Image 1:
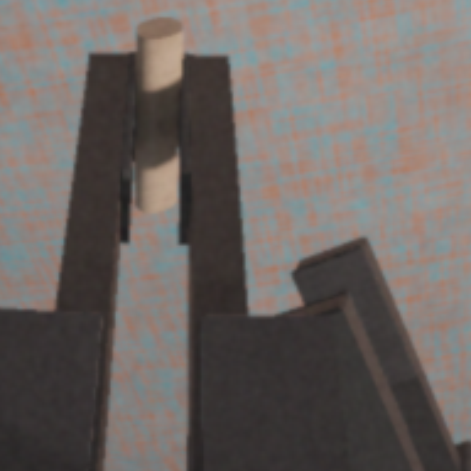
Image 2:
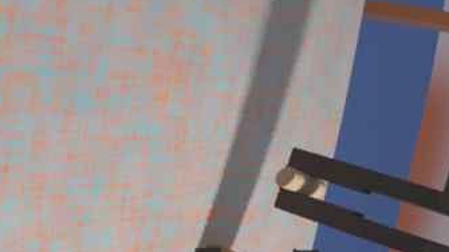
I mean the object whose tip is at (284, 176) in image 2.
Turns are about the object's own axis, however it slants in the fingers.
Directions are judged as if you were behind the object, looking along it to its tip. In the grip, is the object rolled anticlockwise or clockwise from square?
Anticlockwise

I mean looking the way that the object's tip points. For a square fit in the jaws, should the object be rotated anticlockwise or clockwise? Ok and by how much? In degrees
Clockwise, 28 deg
